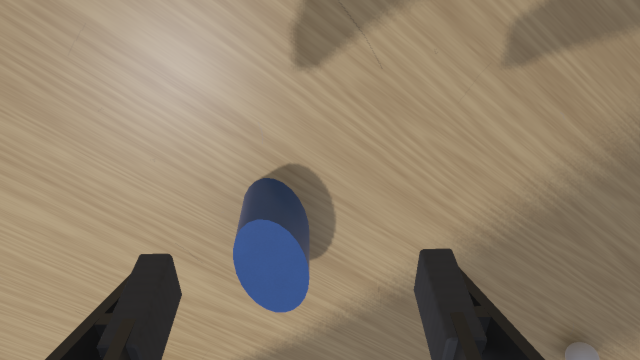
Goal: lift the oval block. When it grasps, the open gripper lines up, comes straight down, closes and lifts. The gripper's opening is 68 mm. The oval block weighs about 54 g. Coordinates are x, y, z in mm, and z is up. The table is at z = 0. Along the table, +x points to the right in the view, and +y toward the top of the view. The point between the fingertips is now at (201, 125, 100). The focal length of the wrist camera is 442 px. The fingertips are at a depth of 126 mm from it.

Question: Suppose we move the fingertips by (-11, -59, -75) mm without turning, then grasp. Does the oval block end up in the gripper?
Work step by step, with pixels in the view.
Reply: Open fingertips: (214, 249) and (351, 246)
Their height above the table: 25 mm
Way in: clear.
The fingers overlap it by 9 mm from their tips.
Width at the pads: 35 mm
Once gripped, the pads press on it head-on.
Weight: about 54 g
Center of mass: (274, 246), 5 mm horizontally from the middle of where it's gripped
The pads can hold that.
Answer: Yes

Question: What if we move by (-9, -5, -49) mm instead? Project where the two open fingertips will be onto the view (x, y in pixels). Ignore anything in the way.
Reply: (187, 191) and (365, 188)

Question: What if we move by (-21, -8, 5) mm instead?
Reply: (105, 310) and (344, 305)
